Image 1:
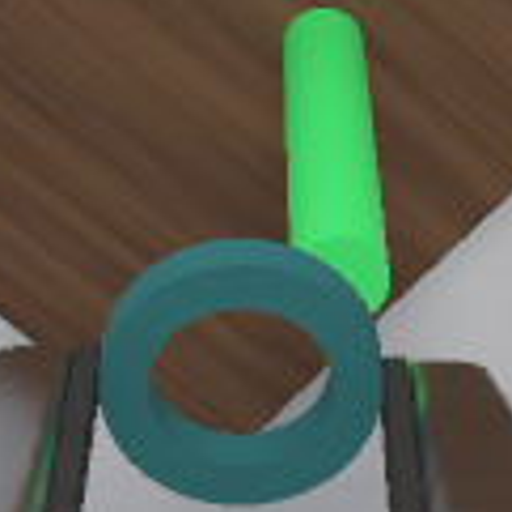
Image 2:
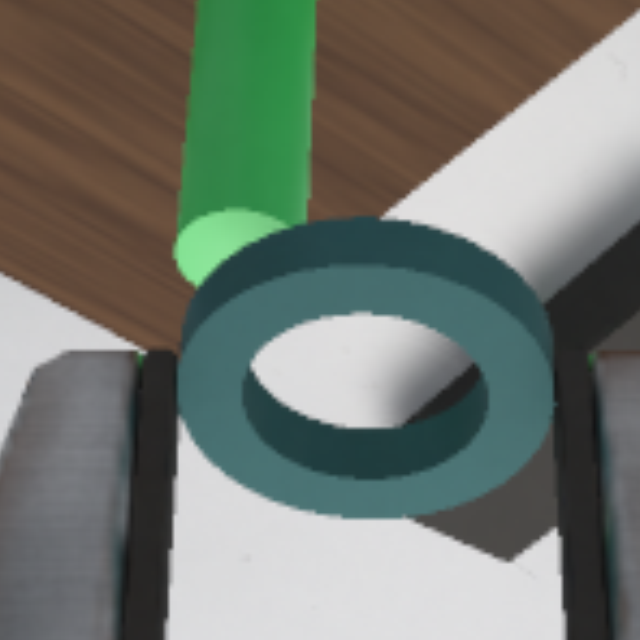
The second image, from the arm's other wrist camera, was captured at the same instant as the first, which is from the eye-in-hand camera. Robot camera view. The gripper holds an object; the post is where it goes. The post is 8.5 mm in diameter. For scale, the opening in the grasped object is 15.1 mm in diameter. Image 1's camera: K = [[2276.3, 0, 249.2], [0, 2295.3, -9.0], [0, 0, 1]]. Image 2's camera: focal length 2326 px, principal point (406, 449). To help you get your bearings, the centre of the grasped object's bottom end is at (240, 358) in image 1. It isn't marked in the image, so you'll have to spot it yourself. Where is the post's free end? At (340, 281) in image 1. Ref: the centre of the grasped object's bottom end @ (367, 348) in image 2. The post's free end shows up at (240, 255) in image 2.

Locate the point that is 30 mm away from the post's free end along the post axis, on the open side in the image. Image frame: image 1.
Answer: (354, 483)
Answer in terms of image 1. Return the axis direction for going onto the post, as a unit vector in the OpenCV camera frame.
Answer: [0.00, -0.38, 0.93]
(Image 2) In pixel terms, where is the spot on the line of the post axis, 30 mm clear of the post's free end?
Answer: (214, 637)
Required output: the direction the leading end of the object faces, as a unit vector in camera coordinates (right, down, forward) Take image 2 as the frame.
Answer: [0.02, -0.76, 0.65]
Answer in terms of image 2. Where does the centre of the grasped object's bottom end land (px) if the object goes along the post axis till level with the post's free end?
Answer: (369, 236)
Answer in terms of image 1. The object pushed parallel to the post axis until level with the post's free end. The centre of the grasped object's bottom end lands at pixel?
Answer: (241, 299)
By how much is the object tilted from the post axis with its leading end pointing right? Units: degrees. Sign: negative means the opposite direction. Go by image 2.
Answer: 0.9
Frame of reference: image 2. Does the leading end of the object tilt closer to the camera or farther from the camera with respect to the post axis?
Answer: Farther
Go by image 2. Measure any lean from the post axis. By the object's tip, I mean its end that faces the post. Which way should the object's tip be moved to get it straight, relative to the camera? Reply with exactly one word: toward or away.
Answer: toward
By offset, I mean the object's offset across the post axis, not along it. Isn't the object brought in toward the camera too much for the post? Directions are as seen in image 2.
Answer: Yes
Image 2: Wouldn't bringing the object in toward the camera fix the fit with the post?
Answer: No
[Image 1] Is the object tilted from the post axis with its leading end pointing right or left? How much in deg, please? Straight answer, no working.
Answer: Left, 0.7 deg
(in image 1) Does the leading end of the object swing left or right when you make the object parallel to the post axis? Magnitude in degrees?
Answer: Right, 0.7 deg
